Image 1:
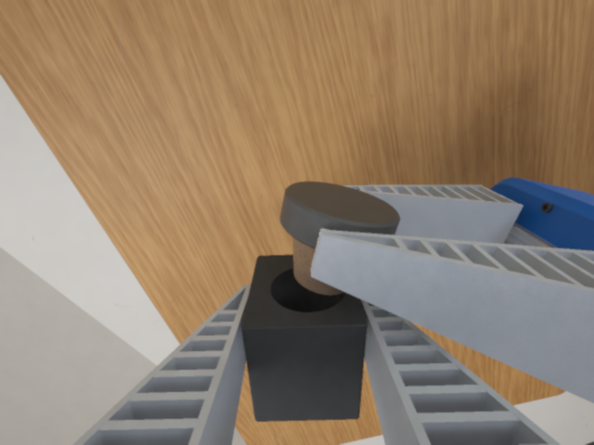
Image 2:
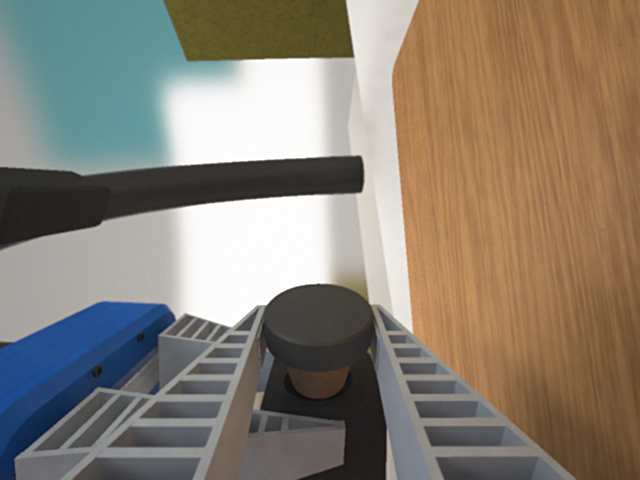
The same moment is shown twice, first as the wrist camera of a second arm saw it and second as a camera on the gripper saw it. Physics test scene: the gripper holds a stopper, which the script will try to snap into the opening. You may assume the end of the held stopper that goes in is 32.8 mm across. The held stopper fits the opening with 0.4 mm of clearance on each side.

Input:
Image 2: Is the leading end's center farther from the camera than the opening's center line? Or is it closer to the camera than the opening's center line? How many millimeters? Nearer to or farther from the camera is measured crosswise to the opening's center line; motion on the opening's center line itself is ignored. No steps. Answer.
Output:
6 mm closer

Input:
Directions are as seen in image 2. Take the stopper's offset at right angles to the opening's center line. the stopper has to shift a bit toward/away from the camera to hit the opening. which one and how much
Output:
away, 6 mm

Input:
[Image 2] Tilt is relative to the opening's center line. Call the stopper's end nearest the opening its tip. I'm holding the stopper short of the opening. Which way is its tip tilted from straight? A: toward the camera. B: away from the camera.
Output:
B

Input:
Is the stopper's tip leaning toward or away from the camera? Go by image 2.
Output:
It's leaning away from the camera.

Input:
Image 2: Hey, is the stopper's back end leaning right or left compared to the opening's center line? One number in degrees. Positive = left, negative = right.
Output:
-1

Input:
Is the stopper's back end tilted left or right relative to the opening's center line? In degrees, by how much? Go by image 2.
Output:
1° right
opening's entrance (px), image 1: (307, 286)
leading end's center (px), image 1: (321, 277)
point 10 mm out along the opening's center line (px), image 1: (307, 267)
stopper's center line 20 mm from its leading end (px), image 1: (332, 237)
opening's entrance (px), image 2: (318, 379)
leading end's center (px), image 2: (318, 376)
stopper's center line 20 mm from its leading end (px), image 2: (318, 341)
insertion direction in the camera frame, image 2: [0.02, 0.99, 0.13]
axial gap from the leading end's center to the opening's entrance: 5 mm
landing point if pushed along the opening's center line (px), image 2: (318, 386)
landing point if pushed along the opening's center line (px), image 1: (321, 285)

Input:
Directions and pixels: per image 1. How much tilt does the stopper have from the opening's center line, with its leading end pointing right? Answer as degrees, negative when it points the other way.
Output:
-13

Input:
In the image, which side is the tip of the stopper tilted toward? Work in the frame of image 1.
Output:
Left

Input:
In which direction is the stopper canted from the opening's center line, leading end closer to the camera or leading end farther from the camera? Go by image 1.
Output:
closer
